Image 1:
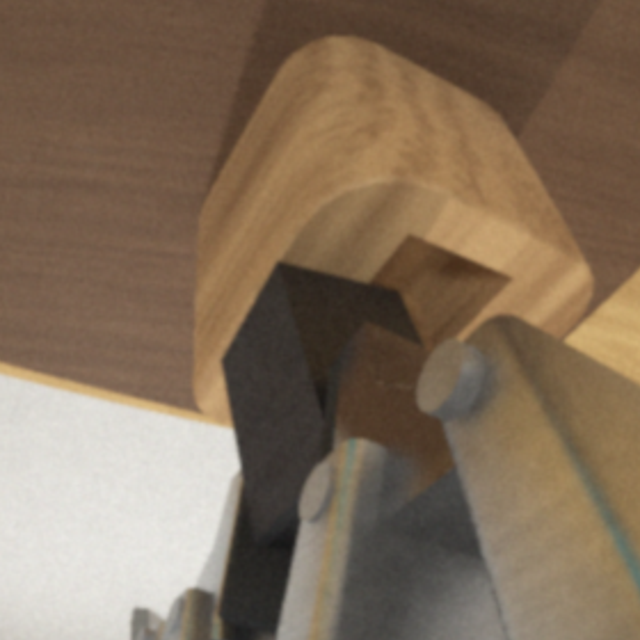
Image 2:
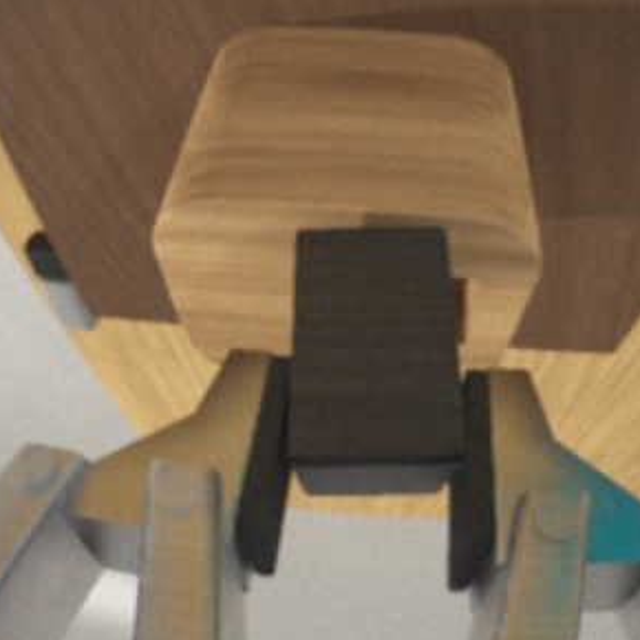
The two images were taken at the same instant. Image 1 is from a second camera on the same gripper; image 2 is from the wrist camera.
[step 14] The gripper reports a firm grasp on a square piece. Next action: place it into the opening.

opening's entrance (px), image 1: (424, 301)
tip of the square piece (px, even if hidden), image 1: (307, 321)
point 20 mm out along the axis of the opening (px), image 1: (457, 421)
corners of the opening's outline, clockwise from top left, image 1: (408, 233), (514, 278), (435, 357), (332, 325)
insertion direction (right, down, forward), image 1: [-0.08, -0.74, 0.67]
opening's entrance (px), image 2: (416, 310)
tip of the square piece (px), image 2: (369, 262)
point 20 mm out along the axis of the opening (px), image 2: (413, 432)
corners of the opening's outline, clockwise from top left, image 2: (357, 270), (487, 279), (465, 345), (353, 337)
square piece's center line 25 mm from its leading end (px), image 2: (374, 448)
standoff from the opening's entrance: 2 mm
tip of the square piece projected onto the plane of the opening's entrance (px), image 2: (370, 247)
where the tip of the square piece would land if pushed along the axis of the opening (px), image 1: (305, 307)

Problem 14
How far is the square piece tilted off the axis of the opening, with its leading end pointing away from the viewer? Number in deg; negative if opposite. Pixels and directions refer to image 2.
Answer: -5.8

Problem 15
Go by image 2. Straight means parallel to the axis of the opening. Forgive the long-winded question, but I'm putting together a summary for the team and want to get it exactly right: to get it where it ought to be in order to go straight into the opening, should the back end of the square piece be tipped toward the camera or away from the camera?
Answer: Toward

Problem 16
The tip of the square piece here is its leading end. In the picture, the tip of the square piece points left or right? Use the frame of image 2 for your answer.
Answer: left

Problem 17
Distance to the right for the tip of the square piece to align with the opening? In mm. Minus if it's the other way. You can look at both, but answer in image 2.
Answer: 7

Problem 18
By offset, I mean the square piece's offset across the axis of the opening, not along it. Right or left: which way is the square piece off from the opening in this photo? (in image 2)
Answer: It's off to the left.

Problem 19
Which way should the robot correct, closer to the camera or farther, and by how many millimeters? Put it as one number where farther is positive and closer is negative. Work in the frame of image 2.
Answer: +15 mm

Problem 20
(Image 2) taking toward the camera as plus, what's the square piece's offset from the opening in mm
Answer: +15 mm
